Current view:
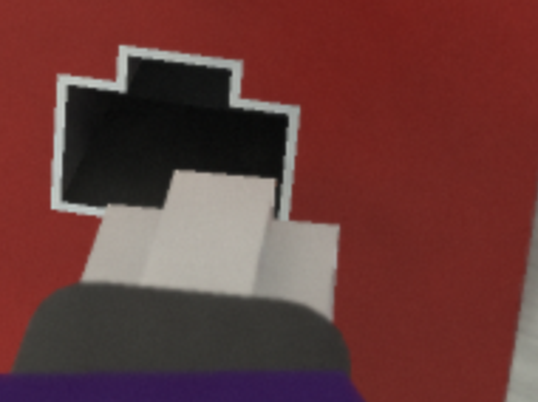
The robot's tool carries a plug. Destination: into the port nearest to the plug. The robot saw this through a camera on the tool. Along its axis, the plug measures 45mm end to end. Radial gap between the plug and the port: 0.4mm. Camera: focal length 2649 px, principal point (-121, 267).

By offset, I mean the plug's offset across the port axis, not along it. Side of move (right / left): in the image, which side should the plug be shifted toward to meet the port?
Left
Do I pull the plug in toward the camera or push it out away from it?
Push it out away from the camera, 1.7 mm.
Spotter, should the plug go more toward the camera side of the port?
No
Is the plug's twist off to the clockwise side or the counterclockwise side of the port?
counterclockwise
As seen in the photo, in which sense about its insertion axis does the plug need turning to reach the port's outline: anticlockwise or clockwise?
clockwise
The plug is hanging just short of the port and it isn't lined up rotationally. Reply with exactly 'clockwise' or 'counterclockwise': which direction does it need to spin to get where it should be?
clockwise
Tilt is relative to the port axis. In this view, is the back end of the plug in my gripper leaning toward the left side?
No
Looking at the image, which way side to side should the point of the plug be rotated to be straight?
Right
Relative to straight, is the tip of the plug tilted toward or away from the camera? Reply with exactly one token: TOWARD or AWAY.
AWAY
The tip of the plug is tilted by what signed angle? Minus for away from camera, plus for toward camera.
-3°
